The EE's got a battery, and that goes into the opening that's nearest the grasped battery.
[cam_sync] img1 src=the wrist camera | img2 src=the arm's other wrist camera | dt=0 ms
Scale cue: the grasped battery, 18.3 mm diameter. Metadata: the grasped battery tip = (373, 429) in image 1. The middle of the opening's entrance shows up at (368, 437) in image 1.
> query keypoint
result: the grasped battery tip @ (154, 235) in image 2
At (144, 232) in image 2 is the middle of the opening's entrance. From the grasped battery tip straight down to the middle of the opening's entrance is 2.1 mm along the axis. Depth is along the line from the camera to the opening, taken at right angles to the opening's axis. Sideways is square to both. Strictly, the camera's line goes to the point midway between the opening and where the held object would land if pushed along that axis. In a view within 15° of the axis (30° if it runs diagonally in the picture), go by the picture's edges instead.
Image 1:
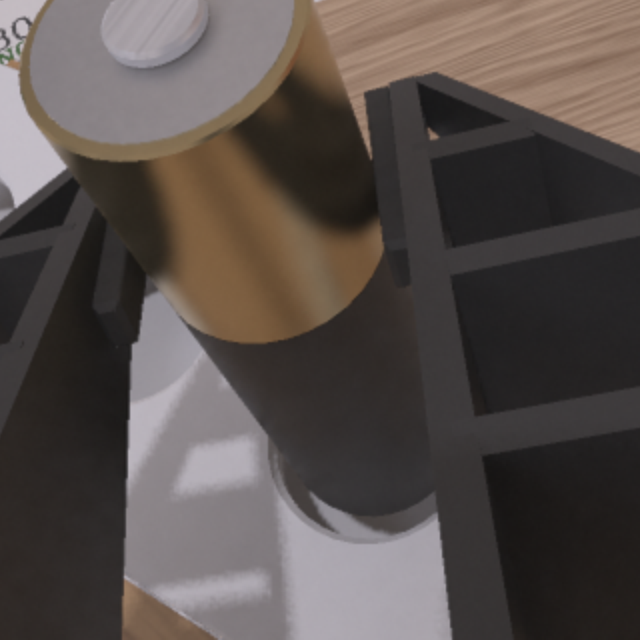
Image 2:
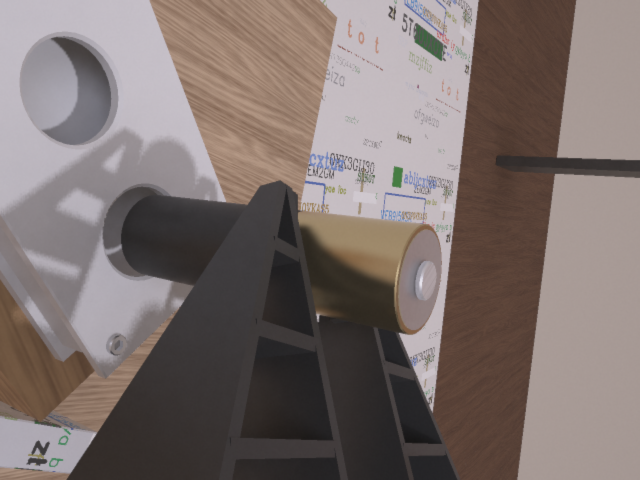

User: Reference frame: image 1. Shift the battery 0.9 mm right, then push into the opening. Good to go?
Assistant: No. That move goes the wrong way. Move the battery 0.9 mm left. Then slide it straight in.
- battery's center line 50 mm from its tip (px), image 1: (233, 167)
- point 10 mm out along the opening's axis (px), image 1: (348, 401)
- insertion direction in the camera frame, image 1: [0.29, 0.55, 0.78]
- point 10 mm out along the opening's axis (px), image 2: (175, 237)
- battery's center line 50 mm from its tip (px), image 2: (343, 266)
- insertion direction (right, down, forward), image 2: [-0.83, -0.12, 0.54]
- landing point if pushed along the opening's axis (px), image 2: (147, 234)
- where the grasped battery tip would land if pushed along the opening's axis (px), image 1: (377, 436)
